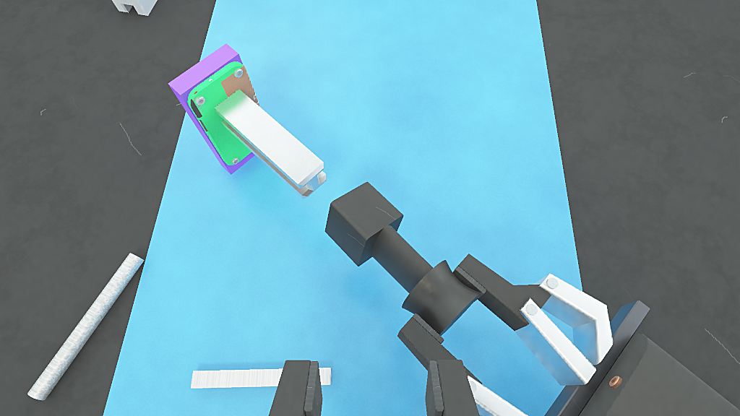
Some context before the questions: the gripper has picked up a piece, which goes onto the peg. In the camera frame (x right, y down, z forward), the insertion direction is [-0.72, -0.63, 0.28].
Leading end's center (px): (346, 206)
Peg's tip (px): (315, 183)
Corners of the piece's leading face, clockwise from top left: (330, 201), (368, 180), (359, 210), (324, 232)
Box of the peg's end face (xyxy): [304, 169, 325, 196]
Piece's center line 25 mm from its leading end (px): (380, 241)
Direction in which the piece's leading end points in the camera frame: [-0.67, -0.65, 0.35]
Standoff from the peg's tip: 22.6 mm
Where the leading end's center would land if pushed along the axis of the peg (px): (314, 178)
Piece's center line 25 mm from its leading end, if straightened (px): (383, 239)
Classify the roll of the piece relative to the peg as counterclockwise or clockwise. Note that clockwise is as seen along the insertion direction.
Clockwise
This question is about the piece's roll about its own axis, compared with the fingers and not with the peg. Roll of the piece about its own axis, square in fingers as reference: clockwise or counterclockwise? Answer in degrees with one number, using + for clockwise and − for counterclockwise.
19
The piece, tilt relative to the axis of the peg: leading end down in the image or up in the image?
Up
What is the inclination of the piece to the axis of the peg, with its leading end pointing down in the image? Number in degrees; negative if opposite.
-3
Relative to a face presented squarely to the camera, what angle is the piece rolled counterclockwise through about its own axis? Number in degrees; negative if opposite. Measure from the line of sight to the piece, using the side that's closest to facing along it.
-33
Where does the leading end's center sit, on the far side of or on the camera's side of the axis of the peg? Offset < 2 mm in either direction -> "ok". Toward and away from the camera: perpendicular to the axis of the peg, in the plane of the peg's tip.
Camera's side
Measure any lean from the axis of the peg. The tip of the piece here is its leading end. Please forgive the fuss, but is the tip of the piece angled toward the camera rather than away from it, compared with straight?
No
